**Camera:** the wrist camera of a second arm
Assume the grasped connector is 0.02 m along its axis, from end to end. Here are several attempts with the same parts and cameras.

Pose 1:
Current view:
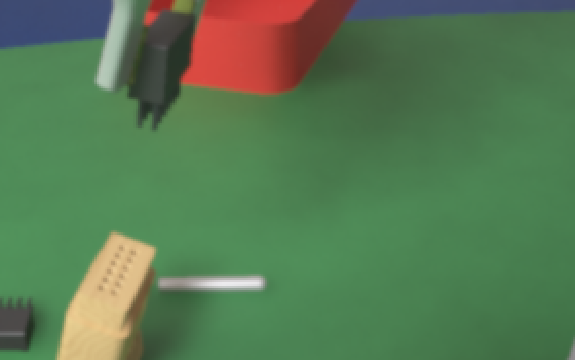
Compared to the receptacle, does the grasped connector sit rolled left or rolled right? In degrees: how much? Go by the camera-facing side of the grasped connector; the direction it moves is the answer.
left, 2°

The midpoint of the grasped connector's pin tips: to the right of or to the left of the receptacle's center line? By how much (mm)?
left, 1.1 mm

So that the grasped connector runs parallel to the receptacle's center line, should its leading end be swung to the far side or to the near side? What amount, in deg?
0°

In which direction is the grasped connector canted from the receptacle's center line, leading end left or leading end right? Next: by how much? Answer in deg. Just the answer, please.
right, 11°

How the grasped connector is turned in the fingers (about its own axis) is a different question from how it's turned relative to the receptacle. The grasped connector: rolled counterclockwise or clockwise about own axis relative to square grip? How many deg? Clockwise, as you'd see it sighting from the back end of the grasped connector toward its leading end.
counterclockwise, 9°

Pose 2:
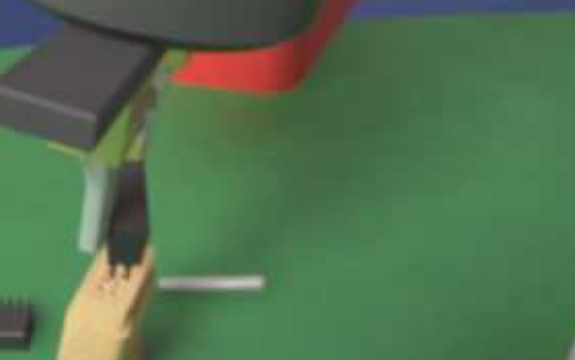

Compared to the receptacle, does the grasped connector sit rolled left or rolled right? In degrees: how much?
right, 23°

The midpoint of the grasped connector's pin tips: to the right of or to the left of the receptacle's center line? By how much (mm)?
left, 1.8 mm

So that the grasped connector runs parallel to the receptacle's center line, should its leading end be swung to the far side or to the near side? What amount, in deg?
near side, 10°

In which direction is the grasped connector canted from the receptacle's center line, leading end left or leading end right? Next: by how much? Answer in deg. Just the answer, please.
right, 1°

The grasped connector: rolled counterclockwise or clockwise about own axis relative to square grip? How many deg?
counterclockwise, 23°

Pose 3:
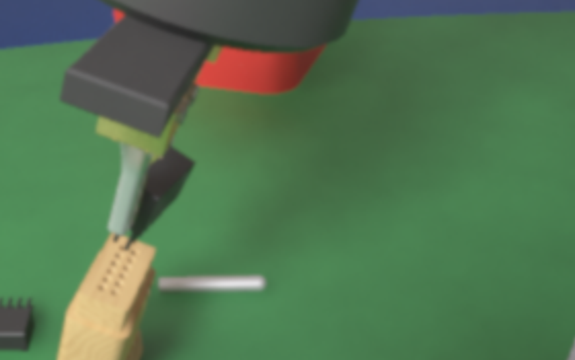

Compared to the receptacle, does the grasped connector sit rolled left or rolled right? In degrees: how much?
left, 11°

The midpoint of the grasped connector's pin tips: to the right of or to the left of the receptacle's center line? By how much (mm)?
right, 1.5 mm

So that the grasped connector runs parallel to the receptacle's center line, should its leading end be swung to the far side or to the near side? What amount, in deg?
near side, 2°

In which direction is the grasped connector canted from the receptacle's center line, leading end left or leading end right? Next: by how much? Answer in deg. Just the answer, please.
left, 8°

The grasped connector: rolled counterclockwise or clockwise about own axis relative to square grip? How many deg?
clockwise, 11°

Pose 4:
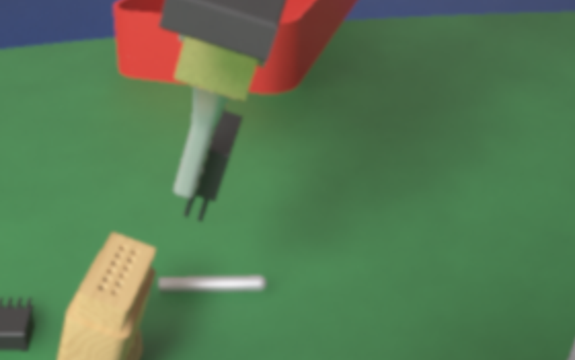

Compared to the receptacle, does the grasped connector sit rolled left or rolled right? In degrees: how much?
right, 2°

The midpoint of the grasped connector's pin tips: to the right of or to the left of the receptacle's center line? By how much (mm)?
right, 14.5 mm

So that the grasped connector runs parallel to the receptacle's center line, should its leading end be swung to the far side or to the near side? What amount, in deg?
far side, 2°

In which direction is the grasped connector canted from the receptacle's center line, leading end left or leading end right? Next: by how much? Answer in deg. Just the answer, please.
right, 2°

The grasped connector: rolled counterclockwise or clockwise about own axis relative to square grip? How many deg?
0°

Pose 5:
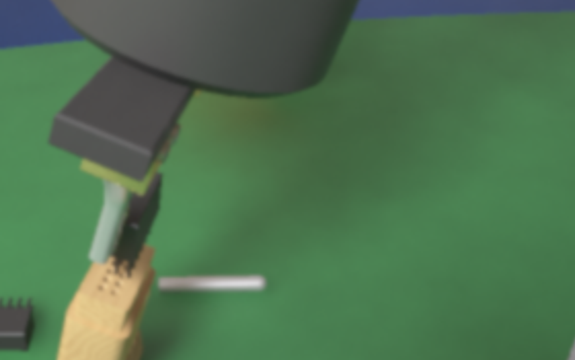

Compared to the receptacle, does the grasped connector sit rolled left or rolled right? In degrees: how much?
0°

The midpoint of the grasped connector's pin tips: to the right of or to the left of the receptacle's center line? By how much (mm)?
right, 2.2 mm

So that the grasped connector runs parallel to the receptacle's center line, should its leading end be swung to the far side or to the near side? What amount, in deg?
near side, 5°

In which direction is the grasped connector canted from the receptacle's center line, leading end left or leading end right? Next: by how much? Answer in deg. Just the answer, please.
right, 9°

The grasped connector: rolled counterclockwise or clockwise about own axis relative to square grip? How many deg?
clockwise, 1°

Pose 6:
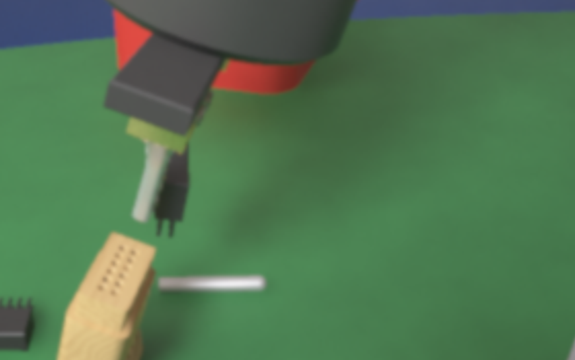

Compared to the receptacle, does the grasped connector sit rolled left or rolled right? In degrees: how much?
right, 15°

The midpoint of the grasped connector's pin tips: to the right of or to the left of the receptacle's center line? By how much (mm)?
right, 8.0 mm

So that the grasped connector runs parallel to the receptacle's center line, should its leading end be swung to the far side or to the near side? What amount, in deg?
near side, 2°

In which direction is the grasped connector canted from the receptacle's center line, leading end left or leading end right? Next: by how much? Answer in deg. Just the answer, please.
right, 5°

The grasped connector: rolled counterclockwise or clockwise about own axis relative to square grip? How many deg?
counterclockwise, 15°

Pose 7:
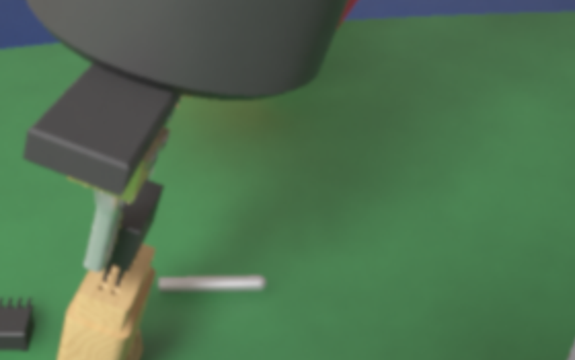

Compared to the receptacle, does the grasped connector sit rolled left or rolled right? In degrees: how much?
0°

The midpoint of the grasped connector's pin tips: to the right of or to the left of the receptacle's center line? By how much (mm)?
0.0 mm

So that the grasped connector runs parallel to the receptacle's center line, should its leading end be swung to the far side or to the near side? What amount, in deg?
0°

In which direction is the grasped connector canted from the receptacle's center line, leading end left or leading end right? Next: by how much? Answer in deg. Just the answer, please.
0°

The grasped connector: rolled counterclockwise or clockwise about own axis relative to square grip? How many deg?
0°
